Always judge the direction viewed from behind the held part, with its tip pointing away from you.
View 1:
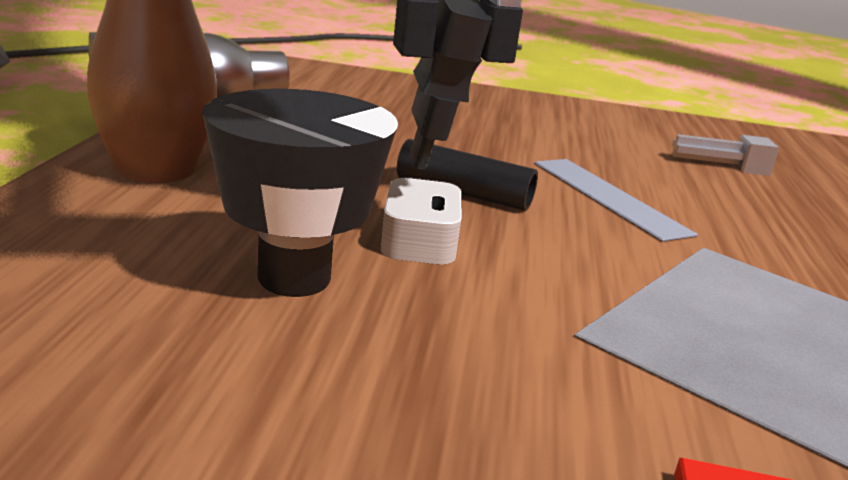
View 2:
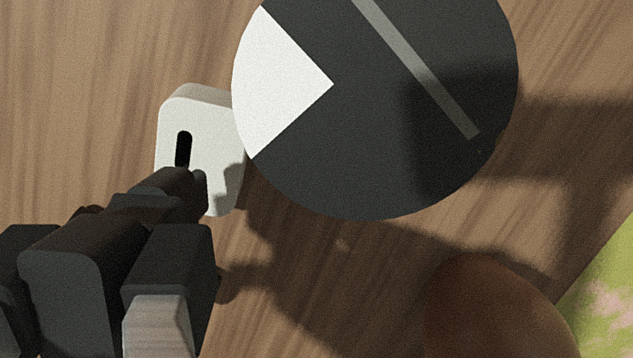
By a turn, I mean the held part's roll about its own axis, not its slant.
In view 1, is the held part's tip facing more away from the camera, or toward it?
away
